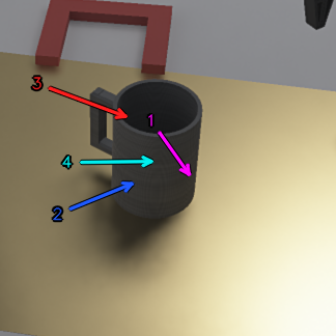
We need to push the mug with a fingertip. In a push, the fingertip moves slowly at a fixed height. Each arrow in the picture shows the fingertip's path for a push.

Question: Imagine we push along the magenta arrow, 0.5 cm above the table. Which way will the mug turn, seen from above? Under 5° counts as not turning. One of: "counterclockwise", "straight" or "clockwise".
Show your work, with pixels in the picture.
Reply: The push goes from [159, 132] to [189, 174].
In the picture, it goes mostly down.
The center of mass is at [148, 151]. Projected to the push's height, it's at [147, 181].
The push's line passes right of the center of mass.
Pushing down, right of the center of mass, turns it clockwise.
Answer: clockwise
